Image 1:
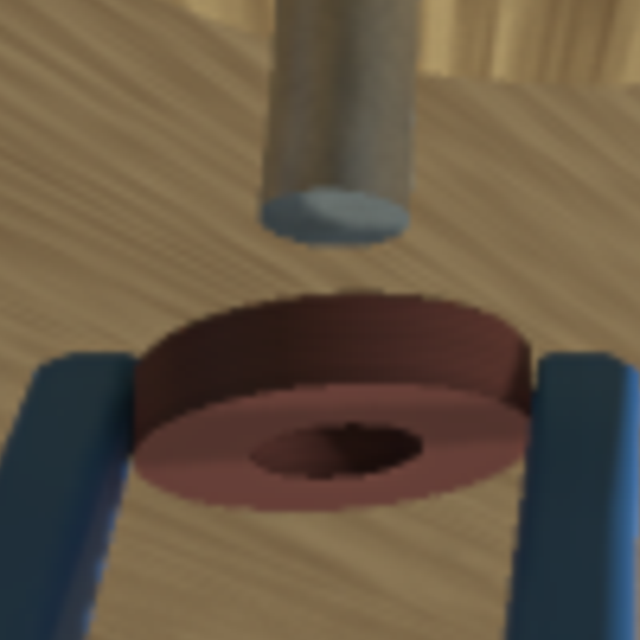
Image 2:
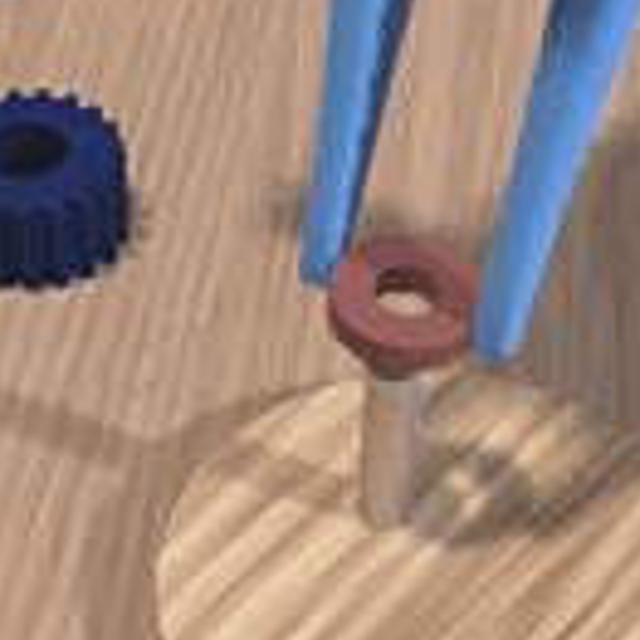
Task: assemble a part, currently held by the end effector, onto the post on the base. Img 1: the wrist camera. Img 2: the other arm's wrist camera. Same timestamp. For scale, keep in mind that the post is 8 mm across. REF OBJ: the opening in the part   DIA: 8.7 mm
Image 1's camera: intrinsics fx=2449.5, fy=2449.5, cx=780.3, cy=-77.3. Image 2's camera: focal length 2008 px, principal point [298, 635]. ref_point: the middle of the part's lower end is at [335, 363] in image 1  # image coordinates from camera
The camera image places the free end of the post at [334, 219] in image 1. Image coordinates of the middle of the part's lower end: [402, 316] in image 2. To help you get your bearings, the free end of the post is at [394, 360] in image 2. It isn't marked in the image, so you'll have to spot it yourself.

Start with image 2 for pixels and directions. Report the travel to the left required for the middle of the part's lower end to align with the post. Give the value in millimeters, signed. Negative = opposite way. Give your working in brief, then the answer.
Leading end at [402, 316], post at [394, 360]
Gap along the axis ≈ 8.1 mm
Pushed straight on, it lands at [399, 361]
Its miss has a component of 4.9 px to the right
Scale that way ≈ 7.55 px/mm
Offset = 4.9 / 7.55 = 0.6 mm
Answer: 0.6
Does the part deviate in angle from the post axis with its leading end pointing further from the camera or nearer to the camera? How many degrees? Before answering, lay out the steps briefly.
Leading end at [402, 316]
10 mm back along its center line: [412, 260]
If it were straight, that would be at [406, 257]
The difference has a component of 2.2 px nearer to the camera
At about 5.43 px/mm, that's 2.2 / 5.43 = 0.4 mm
Its tail end leans asin(0.4 / 10) = 2° that way, so its leading end points further from the camera
Answer: 2° further
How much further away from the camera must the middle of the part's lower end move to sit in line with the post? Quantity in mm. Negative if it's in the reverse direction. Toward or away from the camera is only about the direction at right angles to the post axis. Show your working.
Image 2: leading end at [402, 316], post at [394, 360]
Image 1: leading end at [335, 363], post at [334, 219]
Let g be the gap along the axis, d the offset away from image 2's camera, and s the offset to the right in image 2
s ≈ 0.6 mm
In image 2 it looks 5.8 mm out along the axis: 0.71 g + 0.7 d = 5.8
In image 1 it looks 7.4 mm out along the axis: 0.92 g - 0.31 d - 0.23 s = 7.4
Solving: g = 8.2 mm, d = 0.0 mm
Answer: 0.0
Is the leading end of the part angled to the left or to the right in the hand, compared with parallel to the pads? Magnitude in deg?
Unclear from this view: probably between 30° left and 3° right. I'd look again from closer, or from another side.
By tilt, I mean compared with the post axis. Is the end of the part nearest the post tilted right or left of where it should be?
left
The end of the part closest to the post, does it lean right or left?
It leans left.
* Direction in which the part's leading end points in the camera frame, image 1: [-0.11, -0.87, 0.49]
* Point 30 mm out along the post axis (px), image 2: [406, 183]
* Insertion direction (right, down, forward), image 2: [-0.01, 0.61, 0.80]
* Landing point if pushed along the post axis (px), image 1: [344, 217]
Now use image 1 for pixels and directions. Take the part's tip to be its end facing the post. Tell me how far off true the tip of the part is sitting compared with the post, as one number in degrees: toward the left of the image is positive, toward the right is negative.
5°
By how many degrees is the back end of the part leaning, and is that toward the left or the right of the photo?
5°, toward the right.
